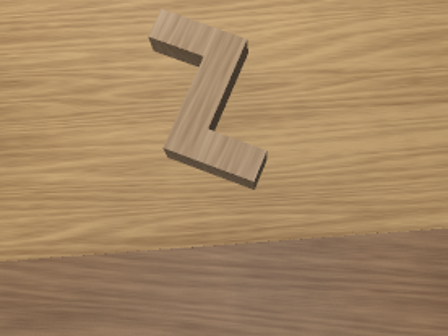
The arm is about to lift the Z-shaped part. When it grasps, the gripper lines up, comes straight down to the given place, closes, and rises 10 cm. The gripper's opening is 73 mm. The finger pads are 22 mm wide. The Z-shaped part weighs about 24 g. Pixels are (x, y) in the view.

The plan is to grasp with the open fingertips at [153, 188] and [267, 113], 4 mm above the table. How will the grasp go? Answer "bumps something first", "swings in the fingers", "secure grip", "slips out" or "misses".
secure grip
